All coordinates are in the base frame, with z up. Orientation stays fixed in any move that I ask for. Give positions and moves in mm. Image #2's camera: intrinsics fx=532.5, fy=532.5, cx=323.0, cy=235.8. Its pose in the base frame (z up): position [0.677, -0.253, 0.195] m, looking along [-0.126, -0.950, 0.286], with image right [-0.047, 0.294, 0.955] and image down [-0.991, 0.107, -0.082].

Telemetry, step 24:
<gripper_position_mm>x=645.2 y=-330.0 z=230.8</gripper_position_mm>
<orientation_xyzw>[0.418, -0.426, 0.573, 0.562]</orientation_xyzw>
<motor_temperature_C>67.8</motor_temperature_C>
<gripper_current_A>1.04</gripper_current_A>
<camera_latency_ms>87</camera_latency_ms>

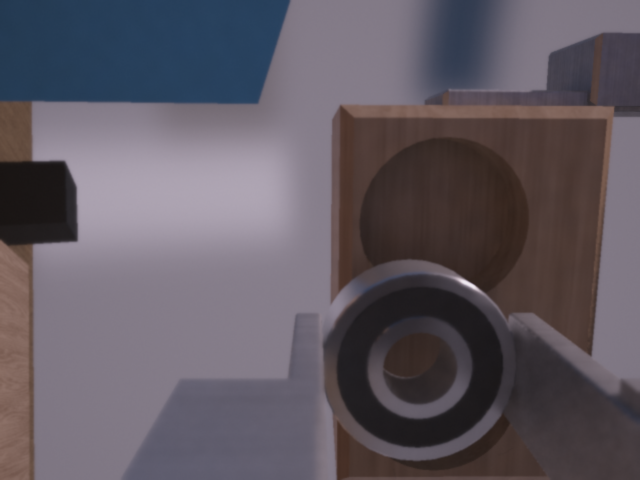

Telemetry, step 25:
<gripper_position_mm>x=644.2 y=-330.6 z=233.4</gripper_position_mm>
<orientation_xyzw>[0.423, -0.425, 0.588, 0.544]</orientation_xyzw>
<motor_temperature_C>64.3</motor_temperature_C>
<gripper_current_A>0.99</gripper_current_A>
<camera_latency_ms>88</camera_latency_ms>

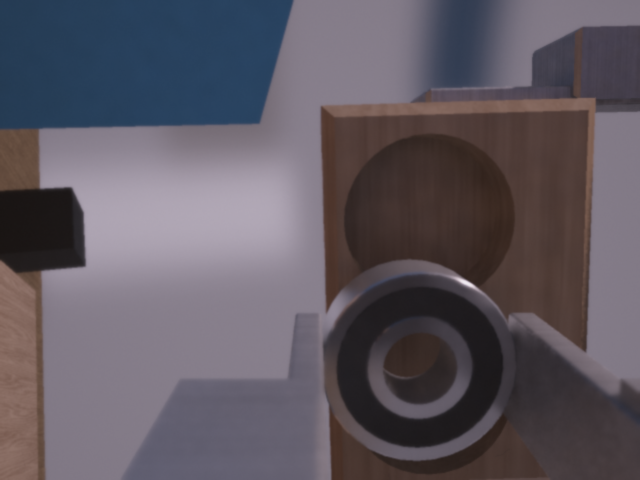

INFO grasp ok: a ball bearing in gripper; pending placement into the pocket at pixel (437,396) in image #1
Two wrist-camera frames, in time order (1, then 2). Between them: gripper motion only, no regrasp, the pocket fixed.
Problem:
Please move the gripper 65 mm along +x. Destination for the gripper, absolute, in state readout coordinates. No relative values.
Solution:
x=709.2 y=-330.6 z=233.4
